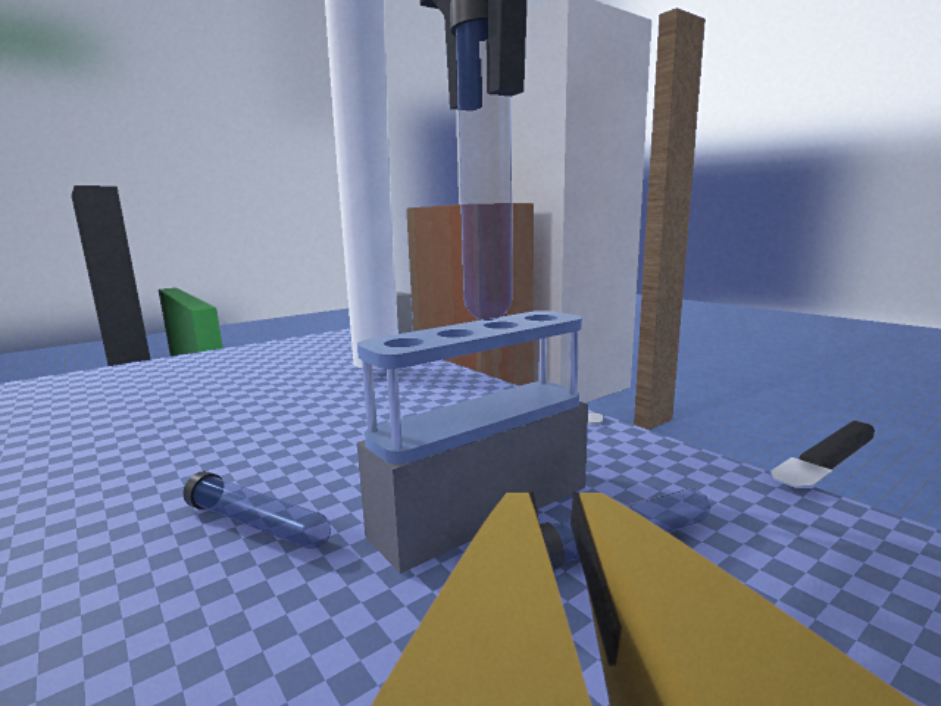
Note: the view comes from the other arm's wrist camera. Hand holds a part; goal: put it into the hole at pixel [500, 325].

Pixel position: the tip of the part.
(488, 319)

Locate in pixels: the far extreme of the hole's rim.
(500, 321)

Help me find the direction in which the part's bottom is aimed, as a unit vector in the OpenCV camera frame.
[0.03, 0.96, 0.26]

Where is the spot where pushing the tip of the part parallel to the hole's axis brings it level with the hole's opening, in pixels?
(489, 370)

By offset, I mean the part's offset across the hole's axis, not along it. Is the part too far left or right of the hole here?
left

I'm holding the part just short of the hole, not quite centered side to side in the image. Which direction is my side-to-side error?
Leftward.

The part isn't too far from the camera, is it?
No, it isn't.

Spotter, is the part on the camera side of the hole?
Yes
